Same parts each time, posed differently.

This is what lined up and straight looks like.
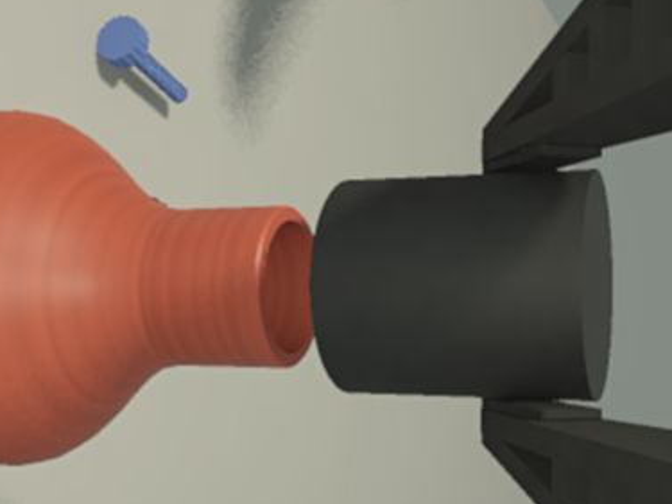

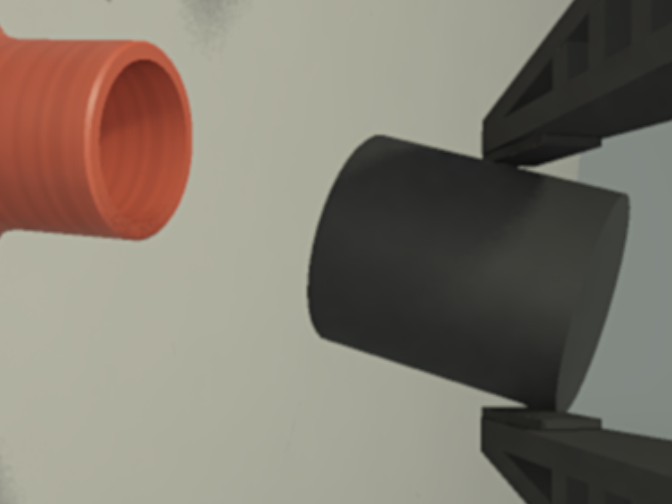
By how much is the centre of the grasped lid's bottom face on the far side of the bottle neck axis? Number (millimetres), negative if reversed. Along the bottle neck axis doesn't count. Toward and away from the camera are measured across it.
29

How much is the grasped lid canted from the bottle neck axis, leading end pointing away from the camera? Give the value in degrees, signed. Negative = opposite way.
1

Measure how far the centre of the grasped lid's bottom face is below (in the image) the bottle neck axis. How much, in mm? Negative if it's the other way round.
10

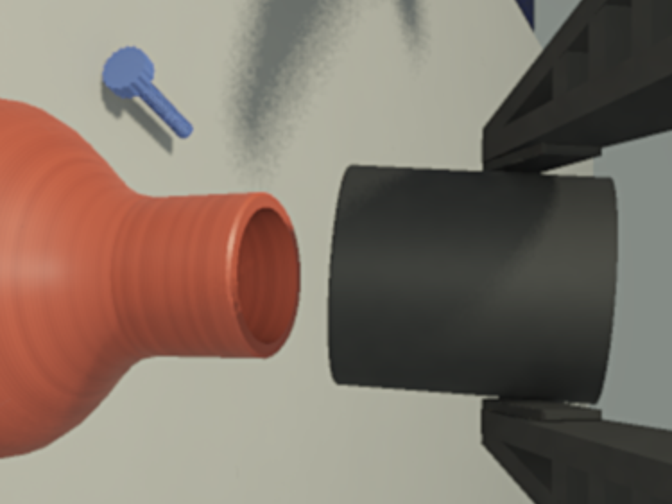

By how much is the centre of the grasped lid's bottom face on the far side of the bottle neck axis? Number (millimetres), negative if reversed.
0

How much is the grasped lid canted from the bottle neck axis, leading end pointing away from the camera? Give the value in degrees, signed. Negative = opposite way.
-15

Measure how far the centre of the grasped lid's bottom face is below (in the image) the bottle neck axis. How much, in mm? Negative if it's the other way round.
0

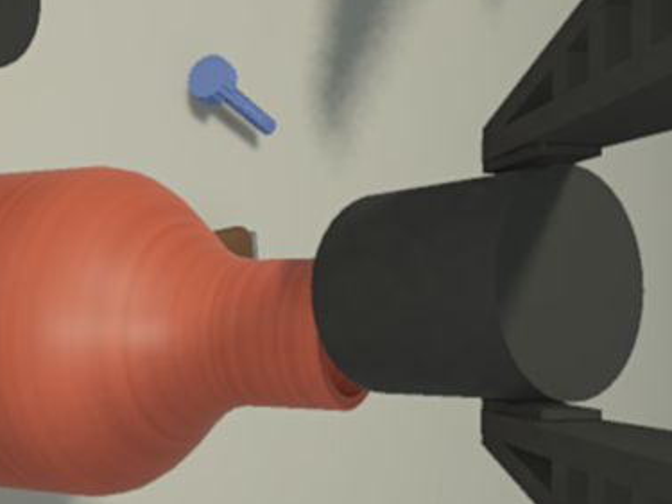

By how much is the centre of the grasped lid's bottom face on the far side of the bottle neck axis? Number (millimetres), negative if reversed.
0

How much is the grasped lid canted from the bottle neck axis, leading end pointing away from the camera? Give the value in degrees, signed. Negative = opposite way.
23

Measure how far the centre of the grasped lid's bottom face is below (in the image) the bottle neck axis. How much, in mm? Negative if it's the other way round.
-6

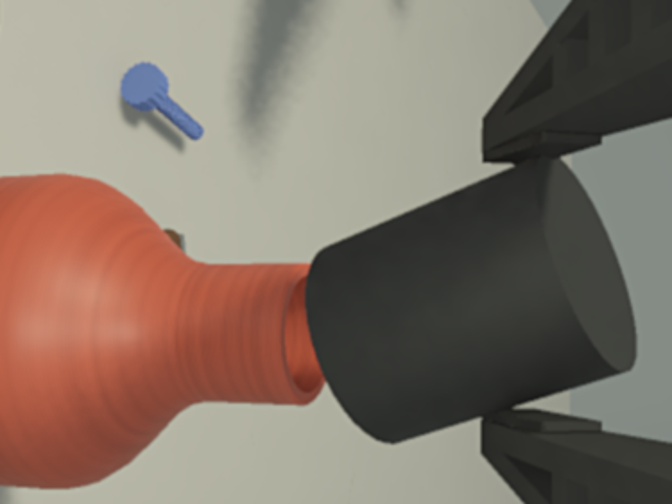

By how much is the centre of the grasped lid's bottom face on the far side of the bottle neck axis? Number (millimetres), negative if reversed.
-16

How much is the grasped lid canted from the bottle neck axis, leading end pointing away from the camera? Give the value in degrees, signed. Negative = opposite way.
9

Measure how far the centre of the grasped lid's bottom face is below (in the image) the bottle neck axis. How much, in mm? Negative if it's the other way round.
1
